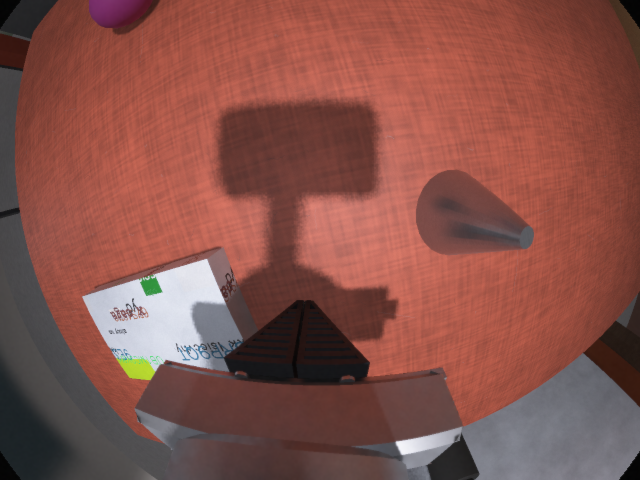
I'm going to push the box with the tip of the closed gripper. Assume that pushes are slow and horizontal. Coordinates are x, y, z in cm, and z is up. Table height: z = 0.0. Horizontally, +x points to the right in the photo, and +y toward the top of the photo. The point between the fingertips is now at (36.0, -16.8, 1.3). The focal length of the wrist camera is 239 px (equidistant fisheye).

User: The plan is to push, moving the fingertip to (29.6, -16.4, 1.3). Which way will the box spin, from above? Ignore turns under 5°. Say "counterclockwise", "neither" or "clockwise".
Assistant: counterclockwise

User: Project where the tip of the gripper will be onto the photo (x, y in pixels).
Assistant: (193, 294)

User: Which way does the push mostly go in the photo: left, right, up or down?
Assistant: left

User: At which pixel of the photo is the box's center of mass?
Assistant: (160, 329)

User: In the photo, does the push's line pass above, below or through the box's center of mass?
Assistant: Above it
